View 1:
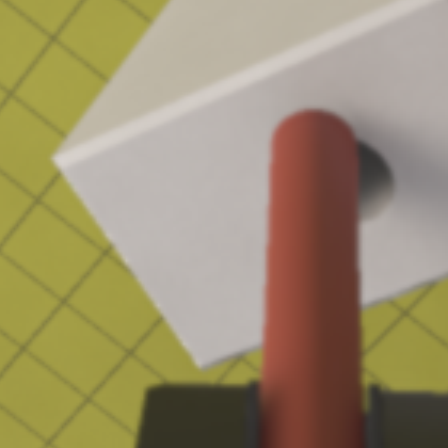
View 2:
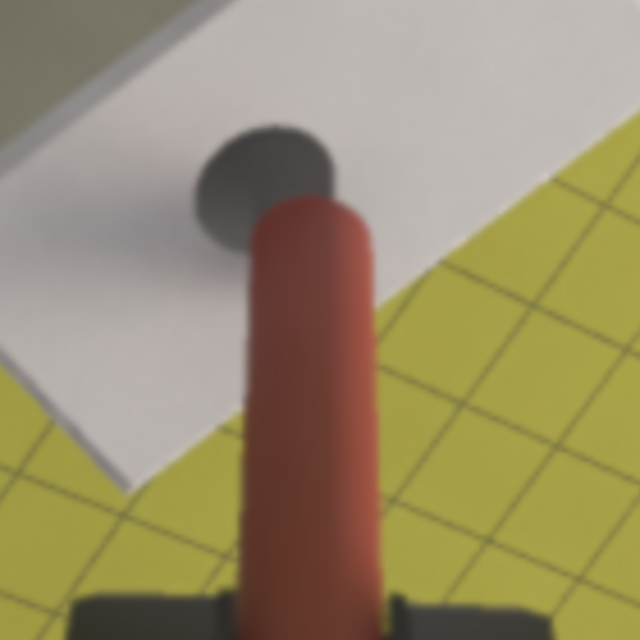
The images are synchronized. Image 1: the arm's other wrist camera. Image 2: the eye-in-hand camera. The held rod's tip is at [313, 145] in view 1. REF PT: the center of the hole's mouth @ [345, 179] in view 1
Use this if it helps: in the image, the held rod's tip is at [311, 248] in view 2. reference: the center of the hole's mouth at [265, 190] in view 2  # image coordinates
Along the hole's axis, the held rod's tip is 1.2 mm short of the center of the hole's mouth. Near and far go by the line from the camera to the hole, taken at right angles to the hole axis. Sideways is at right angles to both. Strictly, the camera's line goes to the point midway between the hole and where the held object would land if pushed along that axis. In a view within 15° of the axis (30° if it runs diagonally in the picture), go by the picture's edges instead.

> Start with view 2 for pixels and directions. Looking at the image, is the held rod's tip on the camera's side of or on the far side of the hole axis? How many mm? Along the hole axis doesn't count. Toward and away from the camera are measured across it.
Far side, 4 mm
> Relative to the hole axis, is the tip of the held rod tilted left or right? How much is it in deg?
Right, 15°
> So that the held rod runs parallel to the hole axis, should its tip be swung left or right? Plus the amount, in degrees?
Left, 15°
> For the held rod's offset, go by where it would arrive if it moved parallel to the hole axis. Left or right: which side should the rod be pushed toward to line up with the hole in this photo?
left
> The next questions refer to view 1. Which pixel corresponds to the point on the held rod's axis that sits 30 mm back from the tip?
[312, 376]
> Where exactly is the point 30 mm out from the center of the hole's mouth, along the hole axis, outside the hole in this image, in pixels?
[228, 403]
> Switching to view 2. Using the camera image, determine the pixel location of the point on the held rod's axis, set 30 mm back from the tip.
[309, 577]
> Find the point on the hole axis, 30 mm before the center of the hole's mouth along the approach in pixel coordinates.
[432, 492]
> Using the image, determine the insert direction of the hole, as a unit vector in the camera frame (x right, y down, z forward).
[-0.29, -0.41, 0.87]
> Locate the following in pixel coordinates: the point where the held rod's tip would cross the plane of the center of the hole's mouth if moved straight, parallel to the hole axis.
[305, 237]
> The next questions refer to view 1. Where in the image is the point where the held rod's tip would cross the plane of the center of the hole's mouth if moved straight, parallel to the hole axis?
[317, 138]
